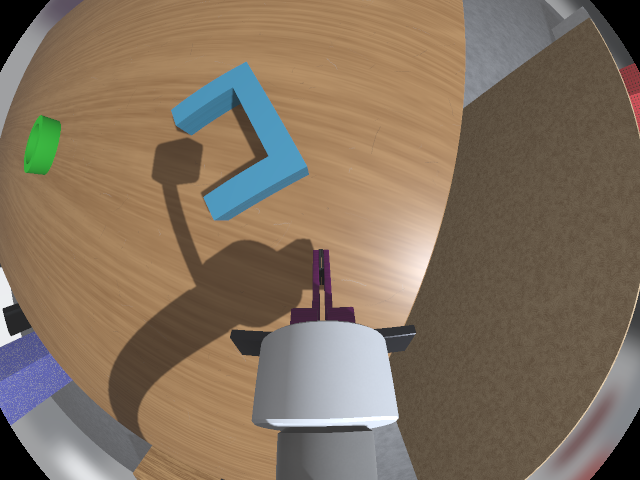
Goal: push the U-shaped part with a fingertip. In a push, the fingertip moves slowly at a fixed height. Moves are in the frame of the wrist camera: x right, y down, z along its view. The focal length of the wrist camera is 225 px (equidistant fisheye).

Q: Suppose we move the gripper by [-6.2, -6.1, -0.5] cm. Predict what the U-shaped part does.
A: It slides, and turns clockwise by about 10° (seen from above).

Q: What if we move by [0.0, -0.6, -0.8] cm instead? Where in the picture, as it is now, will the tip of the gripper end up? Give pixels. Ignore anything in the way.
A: [321, 250]
